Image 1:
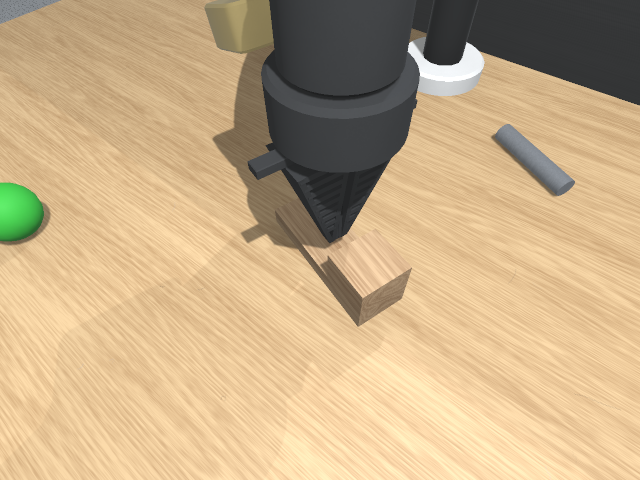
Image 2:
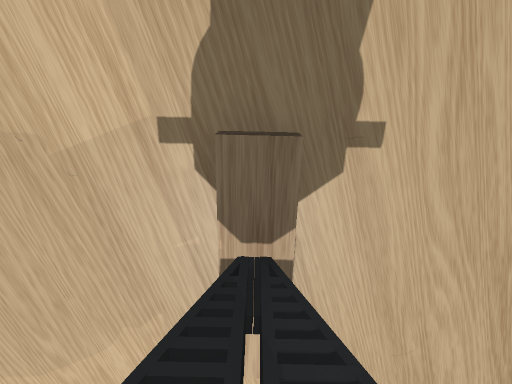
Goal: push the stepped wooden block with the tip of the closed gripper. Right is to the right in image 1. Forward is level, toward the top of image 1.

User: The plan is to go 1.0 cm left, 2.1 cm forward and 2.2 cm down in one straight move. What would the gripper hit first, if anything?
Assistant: The stepped wooden block
